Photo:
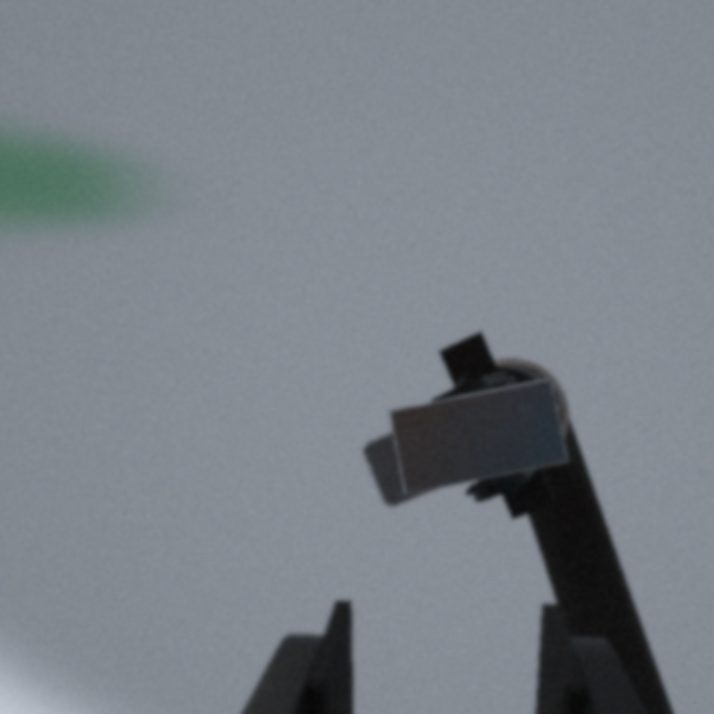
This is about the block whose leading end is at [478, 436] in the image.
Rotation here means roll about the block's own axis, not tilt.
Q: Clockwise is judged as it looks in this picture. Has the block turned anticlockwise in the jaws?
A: no

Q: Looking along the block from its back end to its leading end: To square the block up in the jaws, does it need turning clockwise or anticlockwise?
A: clockwise

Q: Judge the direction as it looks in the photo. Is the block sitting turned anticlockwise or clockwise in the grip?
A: clockwise

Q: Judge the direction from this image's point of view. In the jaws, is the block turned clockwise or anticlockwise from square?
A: clockwise
